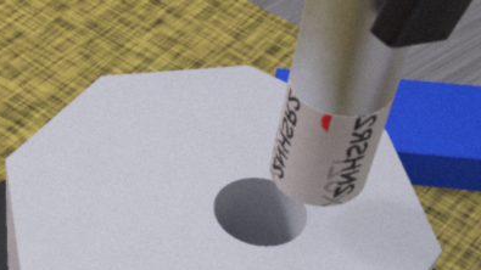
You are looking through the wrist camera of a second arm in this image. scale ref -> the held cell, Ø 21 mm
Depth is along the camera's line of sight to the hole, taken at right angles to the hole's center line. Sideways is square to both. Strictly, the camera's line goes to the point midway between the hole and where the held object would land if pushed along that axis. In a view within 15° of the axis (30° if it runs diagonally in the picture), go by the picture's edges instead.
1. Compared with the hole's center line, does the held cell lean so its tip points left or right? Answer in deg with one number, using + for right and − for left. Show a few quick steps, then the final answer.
Tip at [317, 172]
30 mm back along its center line: [346, 65]
If it were straight, that would be at [352, 64]
The difference has a component of 4.9 px left
At about 5.23 px/mm, that's 4.9 / 5.23 = 0.9 mm
Its back end leans asin(0.9 / 30) = 2° that way, so its tip points right
Answer: +2
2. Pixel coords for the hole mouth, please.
[260, 211]
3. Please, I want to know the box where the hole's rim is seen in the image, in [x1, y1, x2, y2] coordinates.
[213, 177, 307, 246]
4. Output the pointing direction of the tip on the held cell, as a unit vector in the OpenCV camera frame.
[0.03, 0.60, 0.80]
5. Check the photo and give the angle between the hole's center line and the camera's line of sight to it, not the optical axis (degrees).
44°
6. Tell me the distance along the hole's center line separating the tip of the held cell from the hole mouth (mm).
12.7 mm
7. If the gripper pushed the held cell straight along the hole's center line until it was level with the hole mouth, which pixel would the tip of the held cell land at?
[304, 211]
